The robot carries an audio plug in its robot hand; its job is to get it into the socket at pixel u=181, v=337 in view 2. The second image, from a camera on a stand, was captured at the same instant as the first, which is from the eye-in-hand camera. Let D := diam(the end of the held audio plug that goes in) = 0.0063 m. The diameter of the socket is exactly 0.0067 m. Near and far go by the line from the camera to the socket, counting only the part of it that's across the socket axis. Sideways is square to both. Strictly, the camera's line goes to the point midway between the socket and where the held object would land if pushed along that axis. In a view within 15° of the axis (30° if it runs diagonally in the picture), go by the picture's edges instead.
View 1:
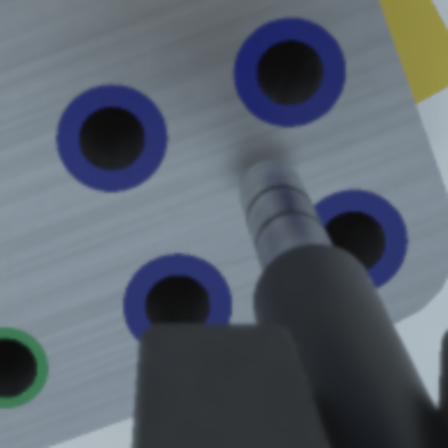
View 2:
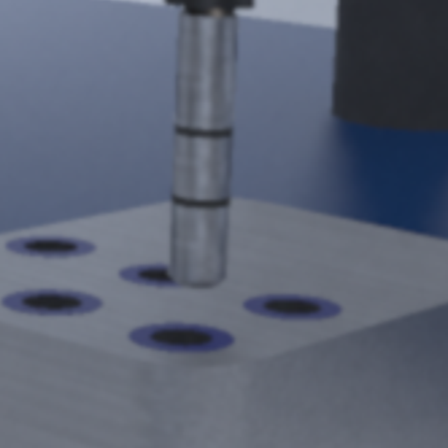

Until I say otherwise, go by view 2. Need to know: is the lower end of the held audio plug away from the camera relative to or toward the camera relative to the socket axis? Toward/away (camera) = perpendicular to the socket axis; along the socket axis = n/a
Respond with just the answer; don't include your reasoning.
Away
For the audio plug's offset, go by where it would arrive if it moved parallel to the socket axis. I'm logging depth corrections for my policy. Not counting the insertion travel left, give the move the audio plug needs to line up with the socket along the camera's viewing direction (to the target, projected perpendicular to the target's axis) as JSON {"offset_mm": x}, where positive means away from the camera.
{"offset_mm": -10.9}
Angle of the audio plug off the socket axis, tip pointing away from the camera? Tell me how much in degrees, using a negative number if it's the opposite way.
0
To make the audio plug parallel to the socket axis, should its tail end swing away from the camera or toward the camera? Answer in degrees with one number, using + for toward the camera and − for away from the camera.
0
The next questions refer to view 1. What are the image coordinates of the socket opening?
[352, 242]
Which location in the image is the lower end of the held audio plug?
[269, 189]
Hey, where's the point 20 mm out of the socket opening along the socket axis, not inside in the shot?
[392, 319]
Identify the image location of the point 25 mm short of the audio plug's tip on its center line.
[305, 279]
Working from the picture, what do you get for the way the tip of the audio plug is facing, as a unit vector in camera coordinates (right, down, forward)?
[0.01, -0.17, 0.99]
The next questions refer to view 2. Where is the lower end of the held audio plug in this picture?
[197, 283]
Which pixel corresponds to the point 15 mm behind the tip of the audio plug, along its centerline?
[203, 147]
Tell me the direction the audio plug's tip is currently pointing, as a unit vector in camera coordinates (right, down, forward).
[-0.06, 0.95, 0.31]
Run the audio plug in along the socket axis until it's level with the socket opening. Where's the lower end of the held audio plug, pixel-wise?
[196, 311]
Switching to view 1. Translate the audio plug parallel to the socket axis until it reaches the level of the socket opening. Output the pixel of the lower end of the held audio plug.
[266, 179]
